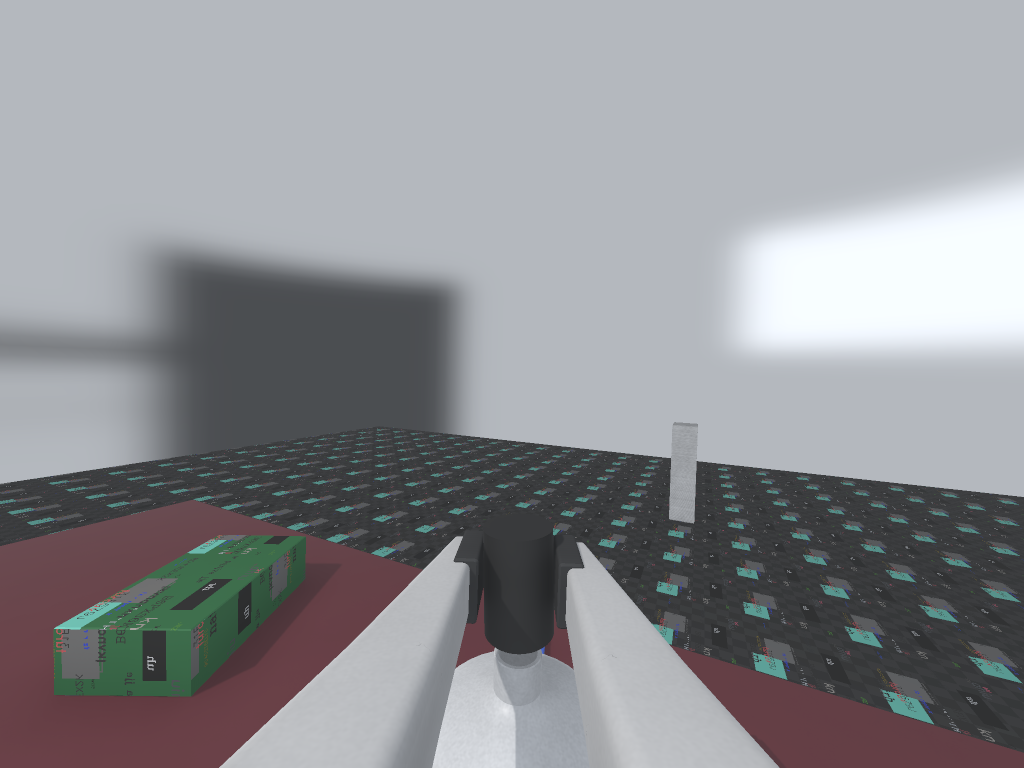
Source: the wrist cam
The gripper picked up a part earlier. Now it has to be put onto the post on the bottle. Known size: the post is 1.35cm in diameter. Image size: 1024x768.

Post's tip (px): (518, 651)
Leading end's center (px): (519, 629)
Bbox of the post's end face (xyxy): [494, 635, 542, 669]
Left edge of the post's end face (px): (494, 650)
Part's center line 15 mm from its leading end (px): (518, 575)
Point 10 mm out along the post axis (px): (518, 616)
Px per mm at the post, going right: 3.6
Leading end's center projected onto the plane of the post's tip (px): (518, 661)
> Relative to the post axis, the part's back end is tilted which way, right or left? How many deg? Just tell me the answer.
2.1° left
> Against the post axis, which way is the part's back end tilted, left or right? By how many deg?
2.1° left
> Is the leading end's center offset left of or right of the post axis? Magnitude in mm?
0.2 mm right
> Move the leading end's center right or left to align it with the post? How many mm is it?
0.2 mm left
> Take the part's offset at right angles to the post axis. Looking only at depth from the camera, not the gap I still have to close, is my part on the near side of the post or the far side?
It's on the near side.
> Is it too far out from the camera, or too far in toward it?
Too far in toward the camera, 3.8 mm.
